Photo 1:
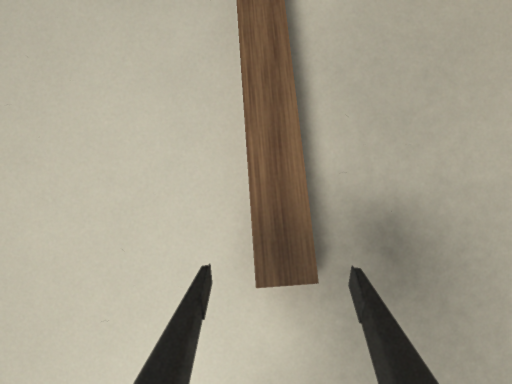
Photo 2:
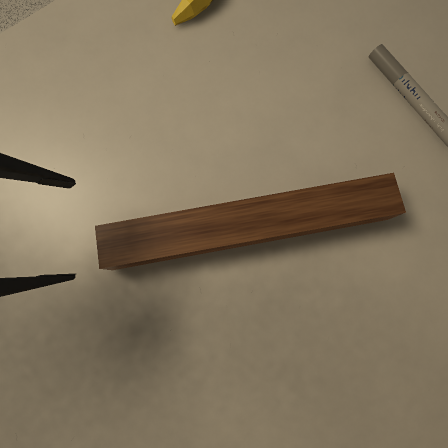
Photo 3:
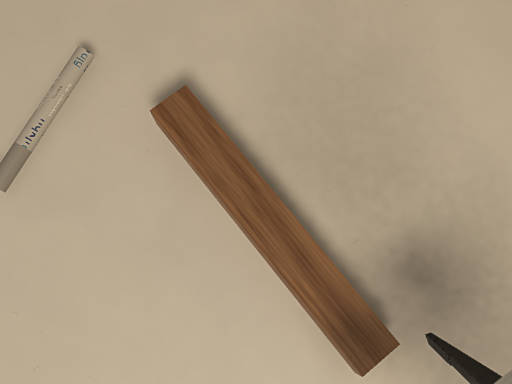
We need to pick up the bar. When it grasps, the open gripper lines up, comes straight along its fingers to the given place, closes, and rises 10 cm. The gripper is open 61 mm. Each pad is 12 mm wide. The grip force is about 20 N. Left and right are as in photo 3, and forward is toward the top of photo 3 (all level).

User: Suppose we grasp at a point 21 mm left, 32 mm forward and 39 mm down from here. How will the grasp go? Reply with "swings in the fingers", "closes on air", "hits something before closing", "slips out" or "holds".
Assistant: closes on air
